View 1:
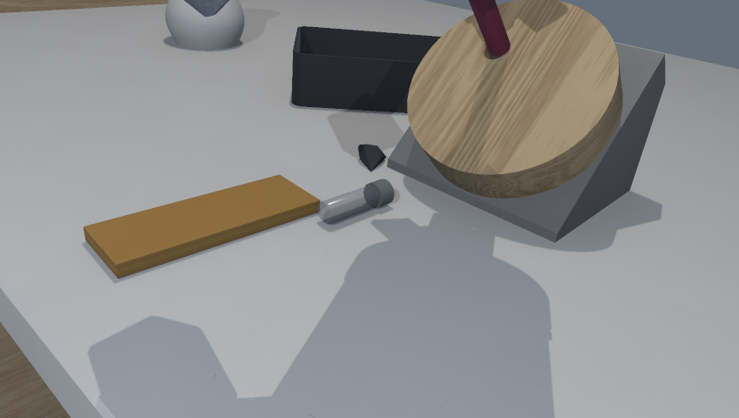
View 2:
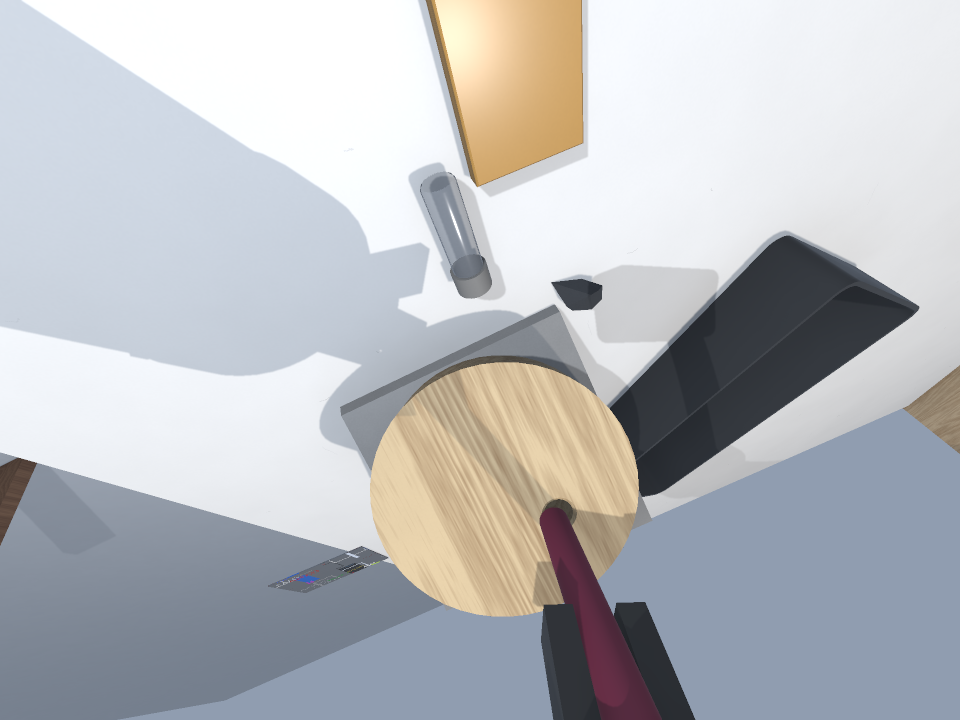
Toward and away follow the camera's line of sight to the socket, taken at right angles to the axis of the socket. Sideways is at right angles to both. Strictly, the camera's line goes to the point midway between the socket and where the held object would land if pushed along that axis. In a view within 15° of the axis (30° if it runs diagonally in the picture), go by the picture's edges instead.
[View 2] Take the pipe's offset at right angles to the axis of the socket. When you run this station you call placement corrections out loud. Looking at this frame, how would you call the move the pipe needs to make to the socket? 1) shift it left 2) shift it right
2
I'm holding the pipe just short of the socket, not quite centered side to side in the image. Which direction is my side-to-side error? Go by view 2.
Leftward.
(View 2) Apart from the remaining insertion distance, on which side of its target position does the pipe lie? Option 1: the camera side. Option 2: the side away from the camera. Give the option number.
2
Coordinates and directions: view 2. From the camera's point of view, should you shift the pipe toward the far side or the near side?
The near side
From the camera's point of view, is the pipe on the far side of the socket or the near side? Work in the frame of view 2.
The far side
